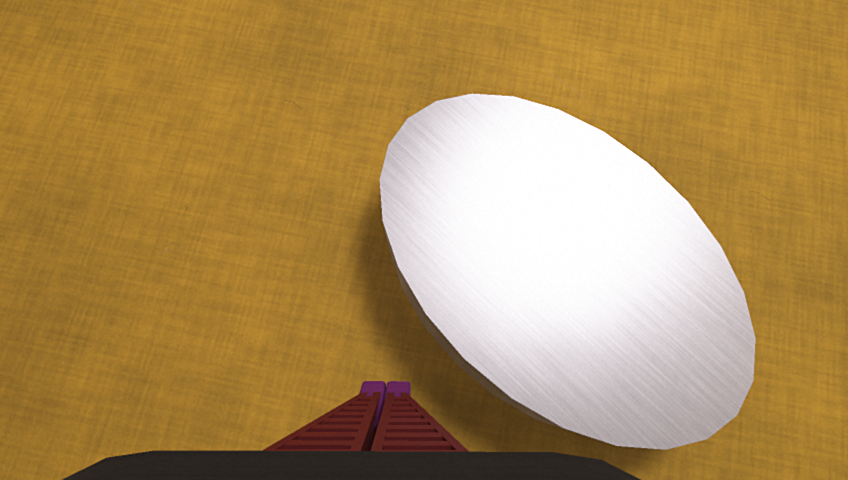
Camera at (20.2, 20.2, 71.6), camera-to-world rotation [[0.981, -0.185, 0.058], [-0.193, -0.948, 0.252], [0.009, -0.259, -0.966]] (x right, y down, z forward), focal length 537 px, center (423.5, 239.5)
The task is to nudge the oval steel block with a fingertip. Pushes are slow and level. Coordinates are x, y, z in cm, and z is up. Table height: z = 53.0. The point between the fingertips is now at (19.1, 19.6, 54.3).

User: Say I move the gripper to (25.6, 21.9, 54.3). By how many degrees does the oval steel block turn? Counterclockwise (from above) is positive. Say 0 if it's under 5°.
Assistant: 21
